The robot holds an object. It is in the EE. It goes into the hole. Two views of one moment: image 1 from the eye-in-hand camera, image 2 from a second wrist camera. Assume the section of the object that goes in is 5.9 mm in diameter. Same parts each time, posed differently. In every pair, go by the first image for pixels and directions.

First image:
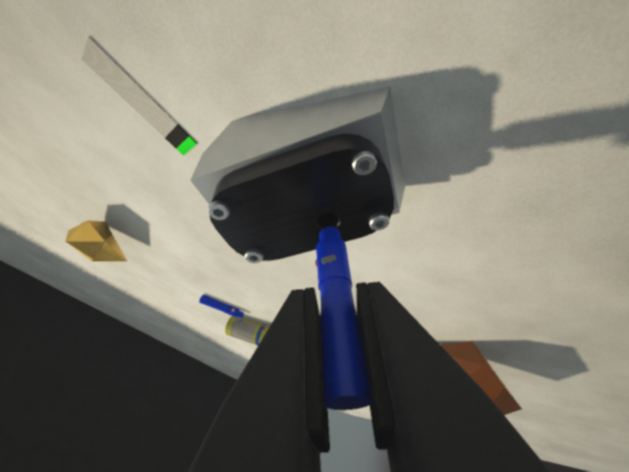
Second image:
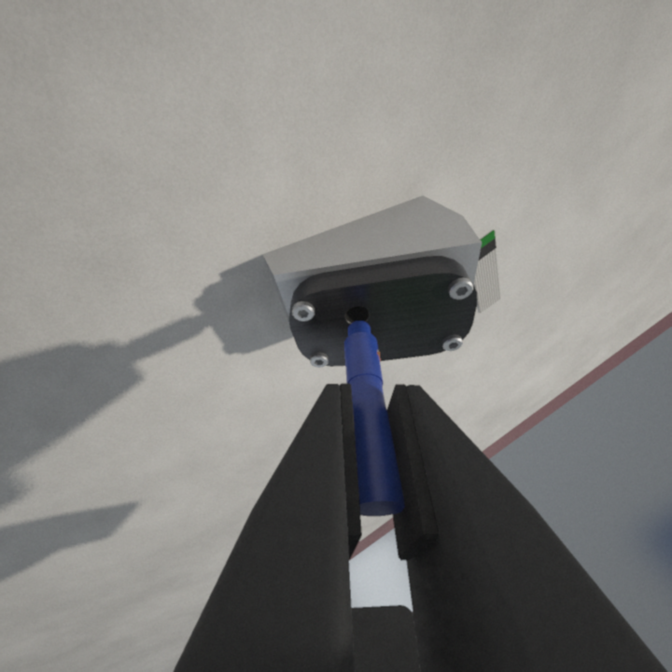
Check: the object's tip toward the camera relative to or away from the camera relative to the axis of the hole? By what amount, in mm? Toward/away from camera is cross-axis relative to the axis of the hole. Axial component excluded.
0 mm
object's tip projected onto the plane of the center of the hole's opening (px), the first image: (328, 221)
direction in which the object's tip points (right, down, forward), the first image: [-0.02, -0.72, 0.70]
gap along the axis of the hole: 5 mm

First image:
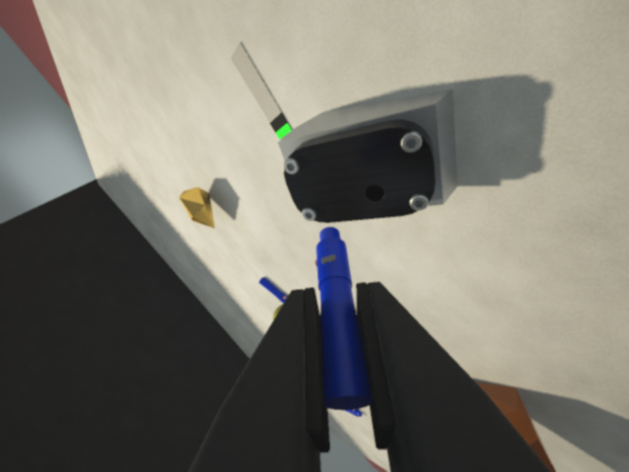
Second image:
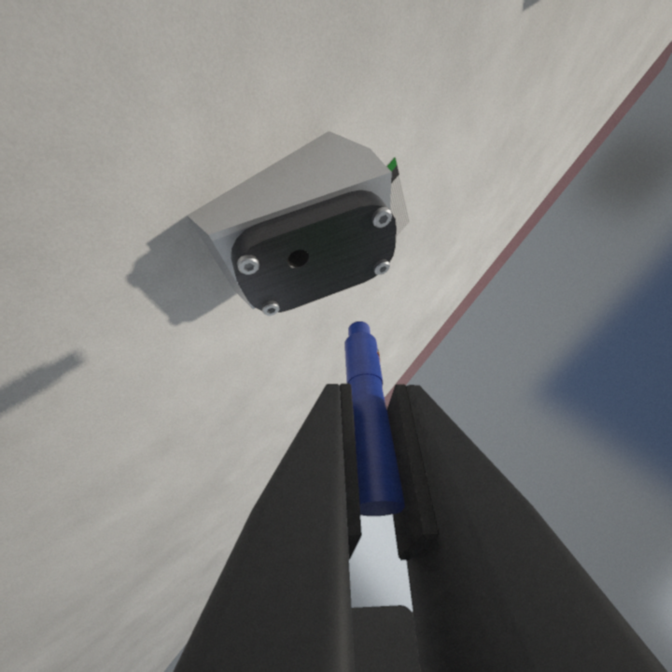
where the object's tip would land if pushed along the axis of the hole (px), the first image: (351, 186)
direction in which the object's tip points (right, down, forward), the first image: [-0.02, -0.72, 0.70]
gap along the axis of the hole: 29 mm

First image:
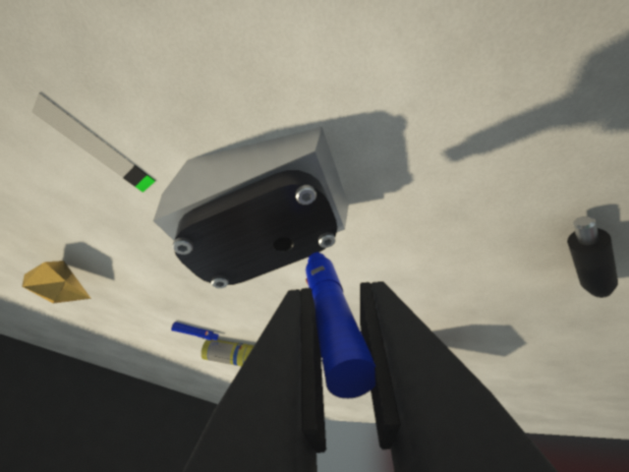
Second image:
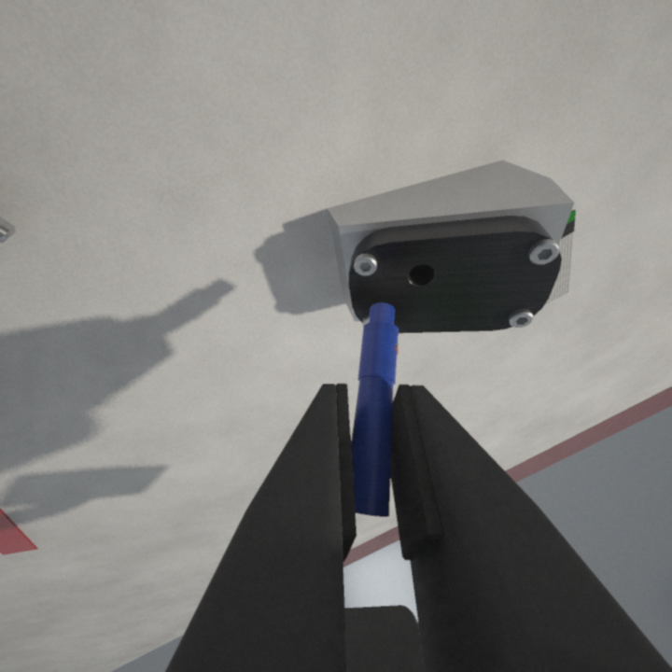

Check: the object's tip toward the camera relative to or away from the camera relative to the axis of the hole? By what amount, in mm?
toward, 3 mm
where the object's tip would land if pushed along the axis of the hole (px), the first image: (309, 233)
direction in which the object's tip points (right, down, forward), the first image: [-0.11, -0.38, 0.92]
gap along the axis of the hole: 12 mm

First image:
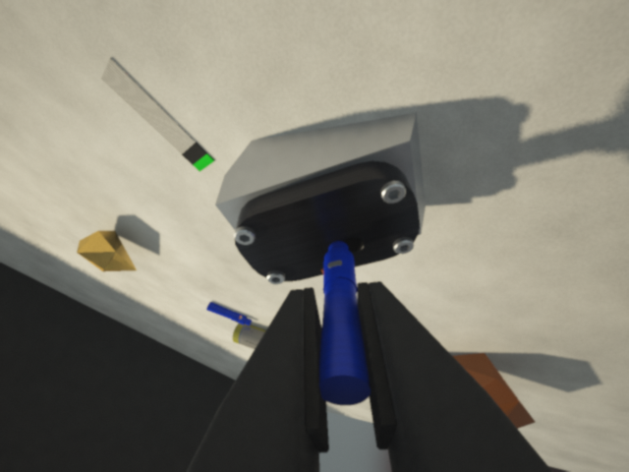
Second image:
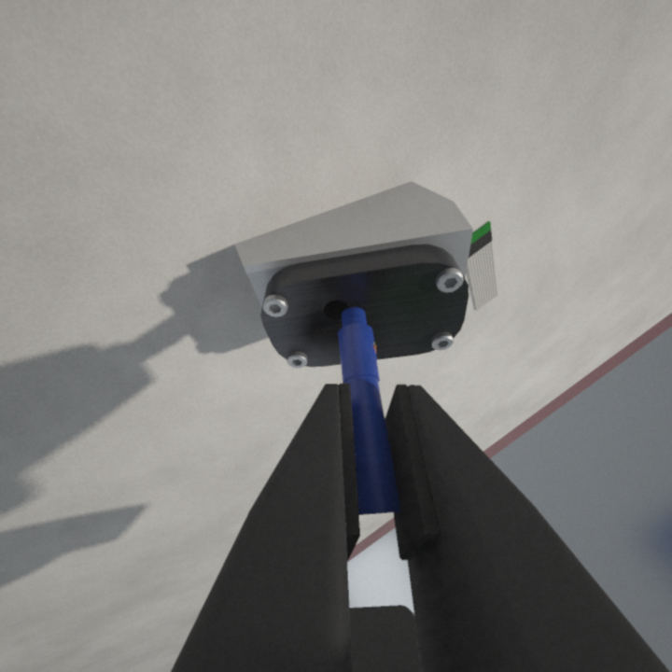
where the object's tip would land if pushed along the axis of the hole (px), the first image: (338, 246)
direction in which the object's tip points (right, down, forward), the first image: [0.07, -0.53, 0.85]
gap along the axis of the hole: 1 mm

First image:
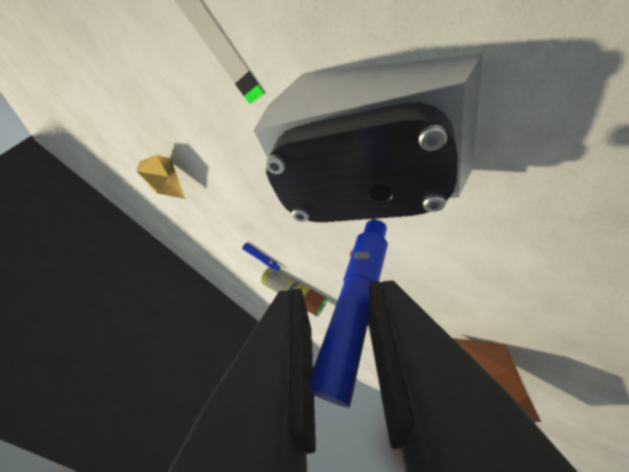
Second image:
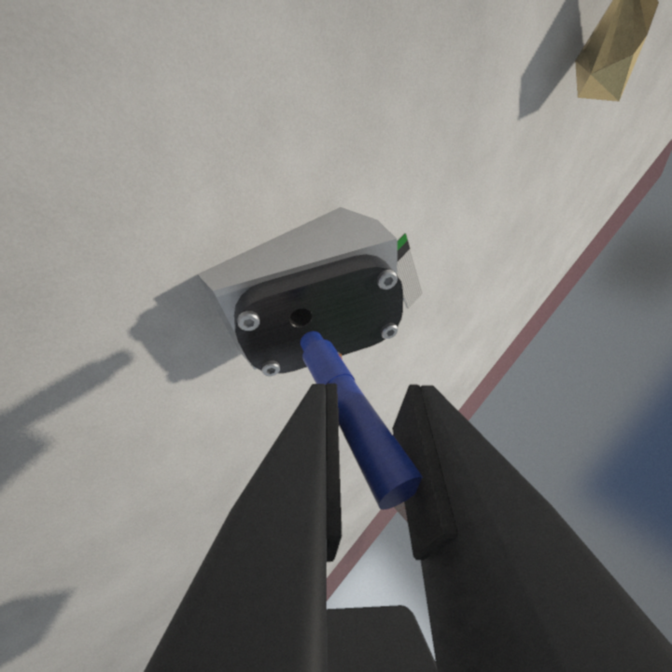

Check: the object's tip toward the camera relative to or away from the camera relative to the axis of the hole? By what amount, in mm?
away, 1 mm
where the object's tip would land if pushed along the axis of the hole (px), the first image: (379, 196)
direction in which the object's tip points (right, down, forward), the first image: [0.34, -0.78, 0.53]
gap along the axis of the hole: 12 mm
